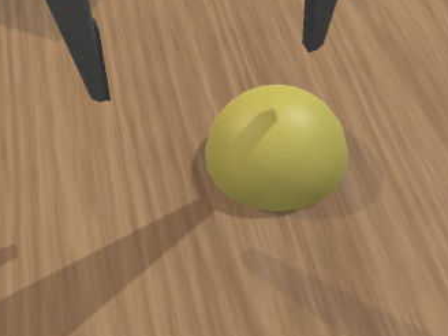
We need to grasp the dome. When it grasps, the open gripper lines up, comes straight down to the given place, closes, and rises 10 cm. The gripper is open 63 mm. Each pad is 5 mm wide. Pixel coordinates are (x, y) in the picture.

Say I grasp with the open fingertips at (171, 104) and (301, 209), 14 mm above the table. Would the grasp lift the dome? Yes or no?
No
